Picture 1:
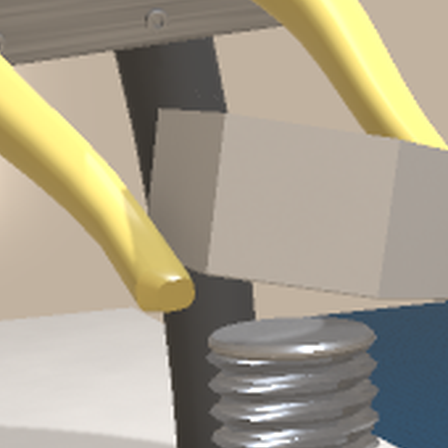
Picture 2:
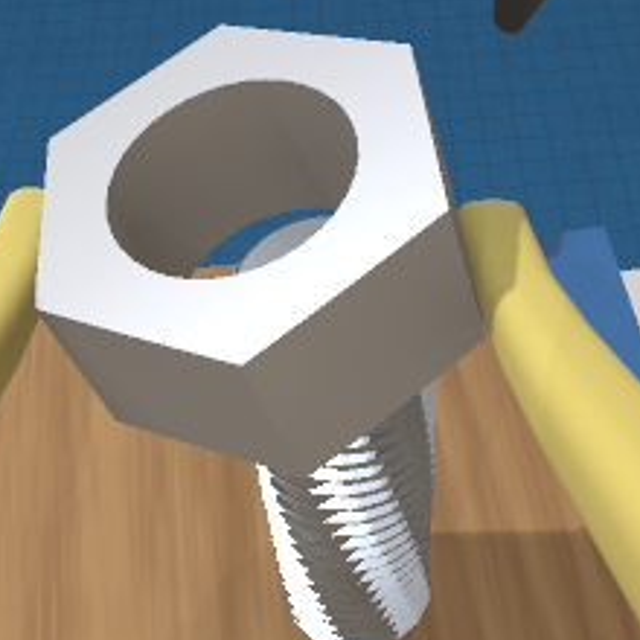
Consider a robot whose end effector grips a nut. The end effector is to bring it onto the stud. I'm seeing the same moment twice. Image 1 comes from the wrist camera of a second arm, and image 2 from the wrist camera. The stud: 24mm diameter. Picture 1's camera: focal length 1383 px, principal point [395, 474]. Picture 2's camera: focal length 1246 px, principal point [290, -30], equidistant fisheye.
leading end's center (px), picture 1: [298, 278]
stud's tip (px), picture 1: [291, 331]
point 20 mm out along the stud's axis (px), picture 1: [283, 184]
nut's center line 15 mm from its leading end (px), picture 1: [312, 171]
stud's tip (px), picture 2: [329, 288]
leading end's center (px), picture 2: [289, 299]
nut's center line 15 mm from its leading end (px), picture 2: [246, 209]
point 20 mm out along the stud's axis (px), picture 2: [317, 166]
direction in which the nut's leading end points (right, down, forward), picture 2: [0.27, 0.76, 0.59]
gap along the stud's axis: 0.6 cm
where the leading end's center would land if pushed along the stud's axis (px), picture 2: [294, 333]
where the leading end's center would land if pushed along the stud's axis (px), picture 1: [300, 321]
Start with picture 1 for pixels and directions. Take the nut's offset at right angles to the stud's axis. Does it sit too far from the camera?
Yes.
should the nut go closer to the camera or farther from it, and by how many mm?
closer to the camera, 7 mm
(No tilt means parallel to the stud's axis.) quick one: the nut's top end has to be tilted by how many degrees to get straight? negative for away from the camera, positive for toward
+5°
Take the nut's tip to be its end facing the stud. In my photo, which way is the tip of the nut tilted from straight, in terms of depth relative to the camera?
Toward the camera
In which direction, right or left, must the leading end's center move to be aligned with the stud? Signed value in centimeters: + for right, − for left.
-0.1
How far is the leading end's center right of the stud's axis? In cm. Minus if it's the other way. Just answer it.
0.1
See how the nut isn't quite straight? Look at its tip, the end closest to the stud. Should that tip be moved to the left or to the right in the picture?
Right
